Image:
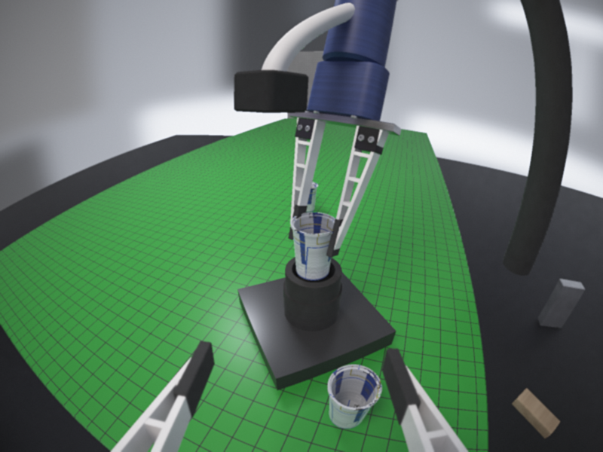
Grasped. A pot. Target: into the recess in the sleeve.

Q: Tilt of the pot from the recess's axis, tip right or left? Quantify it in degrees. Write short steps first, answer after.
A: Tip at (312, 270)
30 mm back along its center line: (313, 241)
If it were straight, that would be at (313, 241)
The difference has a component of 0.1 px left
At about 1.21 px/mm, that's 0.1 / 1.21 = 0.1 mm
Its back end leans asin(0.1 / 30) = 0° that way
Answer: 0 deg
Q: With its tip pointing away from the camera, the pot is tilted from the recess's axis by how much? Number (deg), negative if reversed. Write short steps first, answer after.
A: If it were straight, the pot would be seen about 53° from end-on
It's seen about 53° from end-on
Its back end leans 53 - 53 = 0°
Answer: 0
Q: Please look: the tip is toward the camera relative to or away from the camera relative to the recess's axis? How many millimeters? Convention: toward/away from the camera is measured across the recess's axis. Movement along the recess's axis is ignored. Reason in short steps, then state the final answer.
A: Tip at (312, 270), recess at (313, 268)
Gap along the axis ≈ 0.2 mm
Pushed straight in, it lands at (312, 270)
Its miss has a component of 1.6 px toward the camera
Scale that way ≈ 0.68 px/mm
Offset = 1.6 / 0.68 = 2.4 mm
Answer: Toward, 2.4 mm
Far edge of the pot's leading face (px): (313, 260)
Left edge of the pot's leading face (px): (296, 269)
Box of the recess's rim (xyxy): [291, 256, 335, 282]
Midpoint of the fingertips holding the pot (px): (312, 246)
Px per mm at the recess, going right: 1.1
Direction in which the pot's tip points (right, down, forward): [-0.01, 0.88, 0.47]
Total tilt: 0 deg
